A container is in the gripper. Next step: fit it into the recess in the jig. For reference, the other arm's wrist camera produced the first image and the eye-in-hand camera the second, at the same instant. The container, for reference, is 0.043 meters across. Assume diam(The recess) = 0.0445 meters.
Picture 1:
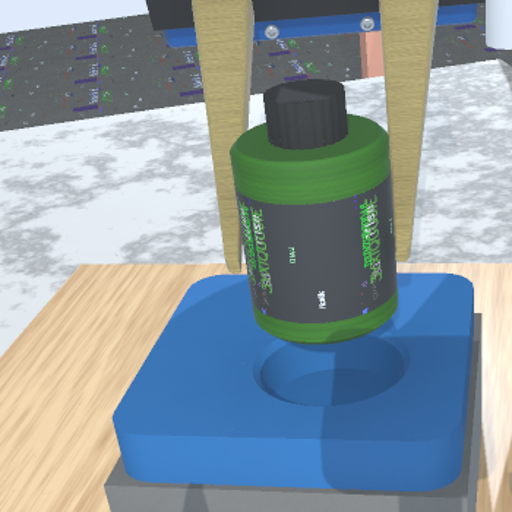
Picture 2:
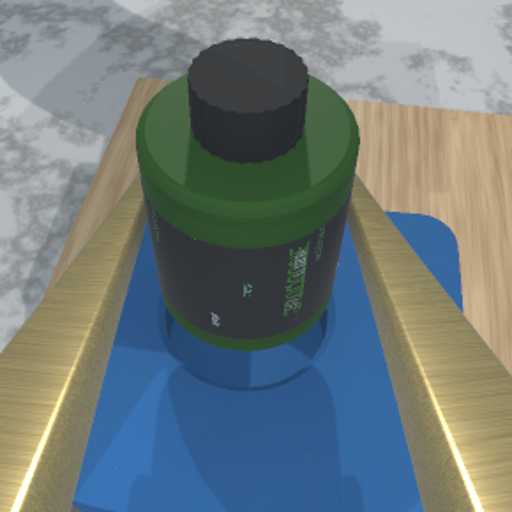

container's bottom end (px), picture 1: (326, 311)
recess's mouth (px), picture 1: (331, 362)
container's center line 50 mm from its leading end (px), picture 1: (309, 147)
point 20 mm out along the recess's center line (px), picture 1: (325, 304)
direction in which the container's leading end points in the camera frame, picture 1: [0.09, 0.83, 0.55]
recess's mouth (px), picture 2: (246, 310)
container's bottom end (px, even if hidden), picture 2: (246, 278)
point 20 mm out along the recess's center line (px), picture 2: (246, 269)
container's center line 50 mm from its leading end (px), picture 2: (247, 135)
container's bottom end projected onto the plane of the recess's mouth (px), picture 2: (246, 312)
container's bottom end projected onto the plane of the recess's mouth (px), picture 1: (331, 361)
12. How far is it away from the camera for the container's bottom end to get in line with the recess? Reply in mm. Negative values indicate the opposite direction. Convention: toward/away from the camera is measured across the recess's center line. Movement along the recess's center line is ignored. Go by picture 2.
+0.8
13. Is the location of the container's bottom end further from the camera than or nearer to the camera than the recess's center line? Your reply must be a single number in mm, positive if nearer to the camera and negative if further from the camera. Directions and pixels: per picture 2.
+0.8
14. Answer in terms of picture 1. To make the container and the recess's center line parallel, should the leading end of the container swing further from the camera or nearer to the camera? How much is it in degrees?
0°
